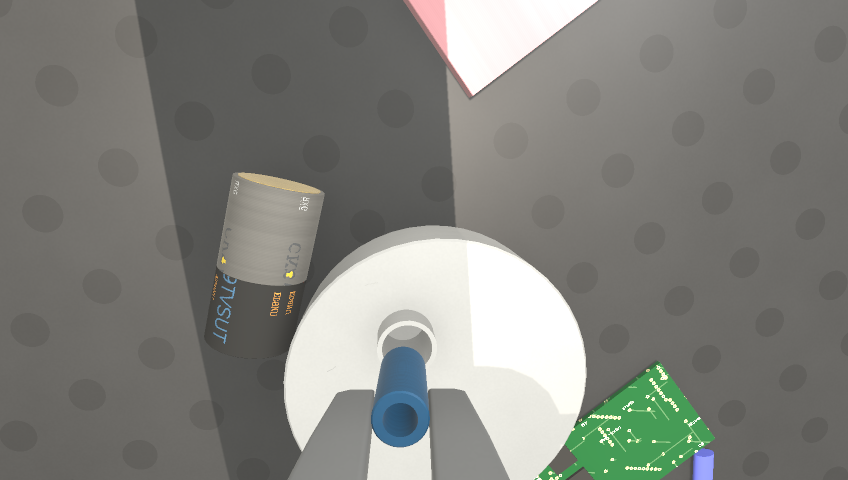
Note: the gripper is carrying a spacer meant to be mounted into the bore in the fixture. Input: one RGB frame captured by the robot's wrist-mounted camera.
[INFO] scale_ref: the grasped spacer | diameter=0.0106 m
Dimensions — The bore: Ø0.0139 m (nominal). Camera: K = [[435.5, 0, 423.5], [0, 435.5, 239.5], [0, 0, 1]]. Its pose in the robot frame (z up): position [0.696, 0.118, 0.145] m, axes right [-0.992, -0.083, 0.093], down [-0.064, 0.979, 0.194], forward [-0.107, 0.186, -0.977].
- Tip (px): (403, 368)
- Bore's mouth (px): (407, 349)
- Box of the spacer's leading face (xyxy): [380, 346, 425, 390]
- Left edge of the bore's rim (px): (382, 352)
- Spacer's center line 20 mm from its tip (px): (400, 407)
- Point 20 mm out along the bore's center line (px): (412, 386)
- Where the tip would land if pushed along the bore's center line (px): (400, 337)
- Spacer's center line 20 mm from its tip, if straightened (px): (407, 419)
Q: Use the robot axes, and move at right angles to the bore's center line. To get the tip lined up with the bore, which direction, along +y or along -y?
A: +y
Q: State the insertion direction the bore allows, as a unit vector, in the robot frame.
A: [0.00, 0.00, -1.00]
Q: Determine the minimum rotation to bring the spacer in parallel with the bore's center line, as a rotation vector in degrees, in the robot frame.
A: [-6, -4, 0]
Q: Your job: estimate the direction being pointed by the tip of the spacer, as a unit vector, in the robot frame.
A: [-0.07, 0.11, -0.99]
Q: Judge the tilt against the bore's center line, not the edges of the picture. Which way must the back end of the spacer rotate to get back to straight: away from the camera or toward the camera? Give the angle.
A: Away from the camera, 7°
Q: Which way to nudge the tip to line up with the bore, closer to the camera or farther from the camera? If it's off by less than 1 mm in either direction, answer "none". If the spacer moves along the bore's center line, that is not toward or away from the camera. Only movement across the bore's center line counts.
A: Farther
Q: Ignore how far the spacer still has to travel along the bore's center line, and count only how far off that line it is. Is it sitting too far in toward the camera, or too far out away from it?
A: Too far in toward the camera
